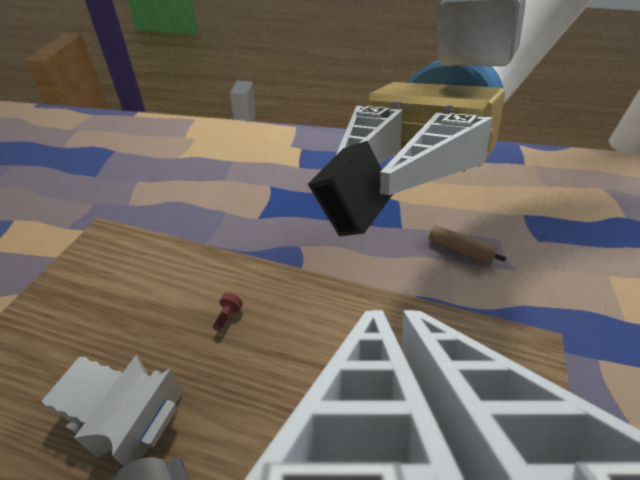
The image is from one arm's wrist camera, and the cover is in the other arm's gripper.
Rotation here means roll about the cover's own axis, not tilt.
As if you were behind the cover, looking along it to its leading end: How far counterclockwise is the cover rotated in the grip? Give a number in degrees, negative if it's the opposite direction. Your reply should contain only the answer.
-24
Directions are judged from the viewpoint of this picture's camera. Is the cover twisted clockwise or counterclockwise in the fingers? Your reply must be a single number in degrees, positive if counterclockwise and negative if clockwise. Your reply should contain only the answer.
24
